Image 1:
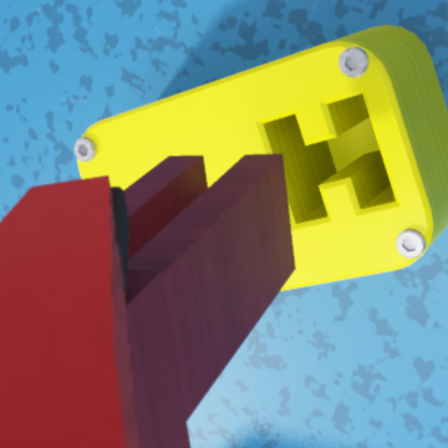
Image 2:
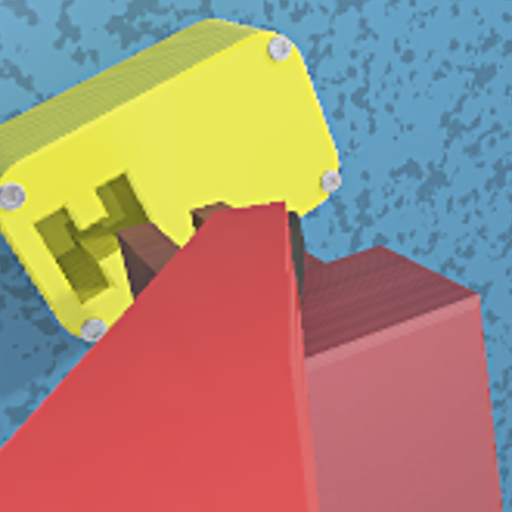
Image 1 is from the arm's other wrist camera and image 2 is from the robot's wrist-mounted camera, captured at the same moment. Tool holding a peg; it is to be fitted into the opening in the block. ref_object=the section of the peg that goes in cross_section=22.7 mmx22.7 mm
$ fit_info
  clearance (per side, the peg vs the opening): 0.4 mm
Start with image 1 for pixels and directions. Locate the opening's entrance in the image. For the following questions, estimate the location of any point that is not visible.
[326, 162]
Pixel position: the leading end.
[231, 211]
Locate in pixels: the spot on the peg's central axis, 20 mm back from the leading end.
[190, 254]
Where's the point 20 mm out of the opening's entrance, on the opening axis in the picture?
[289, 185]
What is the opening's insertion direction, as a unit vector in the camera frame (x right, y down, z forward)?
[0.51, -0.26, 0.82]
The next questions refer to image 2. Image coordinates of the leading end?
[182, 267]
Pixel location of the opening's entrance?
[104, 240]
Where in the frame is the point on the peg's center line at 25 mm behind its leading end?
[222, 304]
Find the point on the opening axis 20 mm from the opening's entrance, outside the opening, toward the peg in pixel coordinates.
[132, 269]
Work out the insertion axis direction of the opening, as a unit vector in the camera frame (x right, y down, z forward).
[-0.51, -0.29, 0.81]
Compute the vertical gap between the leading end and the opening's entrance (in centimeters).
3.15
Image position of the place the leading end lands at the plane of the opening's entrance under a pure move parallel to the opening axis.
[131, 222]
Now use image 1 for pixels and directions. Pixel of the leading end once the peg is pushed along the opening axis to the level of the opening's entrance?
[295, 172]
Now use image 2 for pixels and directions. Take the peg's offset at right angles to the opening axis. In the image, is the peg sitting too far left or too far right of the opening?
Right
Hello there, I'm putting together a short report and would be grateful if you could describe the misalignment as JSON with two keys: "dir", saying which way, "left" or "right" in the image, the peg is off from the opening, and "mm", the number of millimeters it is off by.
{"dir": "right", "mm": 6.9}
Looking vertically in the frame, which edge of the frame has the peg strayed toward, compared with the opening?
The top edge
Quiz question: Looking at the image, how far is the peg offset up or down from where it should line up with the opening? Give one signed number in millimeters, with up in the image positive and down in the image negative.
+3.2 mm
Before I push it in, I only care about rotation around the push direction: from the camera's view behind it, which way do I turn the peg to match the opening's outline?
Counterclockwise
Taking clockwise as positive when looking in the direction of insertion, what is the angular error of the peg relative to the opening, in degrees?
15°
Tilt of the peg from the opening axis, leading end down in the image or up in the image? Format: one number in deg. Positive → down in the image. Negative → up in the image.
5
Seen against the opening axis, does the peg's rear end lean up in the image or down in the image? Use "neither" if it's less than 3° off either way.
up
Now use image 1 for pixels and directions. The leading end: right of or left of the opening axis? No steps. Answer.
left
